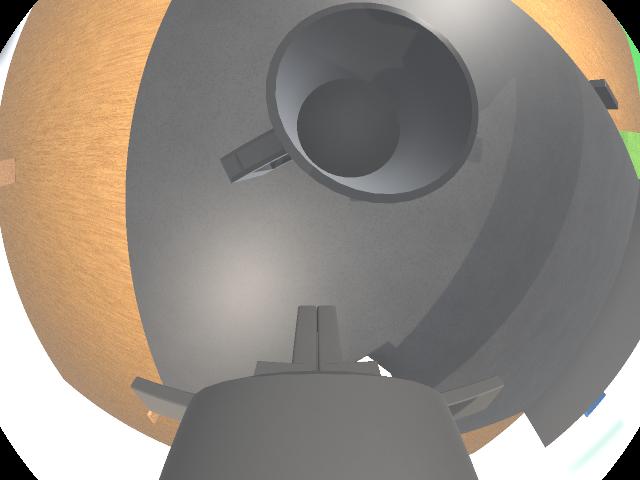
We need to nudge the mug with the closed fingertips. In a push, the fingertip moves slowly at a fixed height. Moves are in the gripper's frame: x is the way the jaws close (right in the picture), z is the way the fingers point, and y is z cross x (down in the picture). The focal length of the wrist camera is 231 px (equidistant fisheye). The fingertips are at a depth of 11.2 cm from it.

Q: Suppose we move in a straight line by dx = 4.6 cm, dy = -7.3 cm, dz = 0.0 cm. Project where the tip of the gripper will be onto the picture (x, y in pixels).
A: (424, 169)

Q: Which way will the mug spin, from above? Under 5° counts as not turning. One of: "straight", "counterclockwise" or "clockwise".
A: counterclockwise

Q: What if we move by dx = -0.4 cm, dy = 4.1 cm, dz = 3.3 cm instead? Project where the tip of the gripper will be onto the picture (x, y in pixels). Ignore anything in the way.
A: (311, 331)

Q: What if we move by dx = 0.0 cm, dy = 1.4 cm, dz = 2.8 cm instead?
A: (316, 305)

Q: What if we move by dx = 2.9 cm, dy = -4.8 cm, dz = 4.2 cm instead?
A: (364, 206)

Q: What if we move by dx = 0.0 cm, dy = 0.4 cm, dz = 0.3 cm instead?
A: (316, 317)

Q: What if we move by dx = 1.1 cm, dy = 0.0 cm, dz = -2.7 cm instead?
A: (342, 354)

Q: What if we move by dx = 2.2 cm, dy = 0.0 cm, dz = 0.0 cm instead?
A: (359, 314)

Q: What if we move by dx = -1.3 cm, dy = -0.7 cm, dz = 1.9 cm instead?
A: (294, 285)
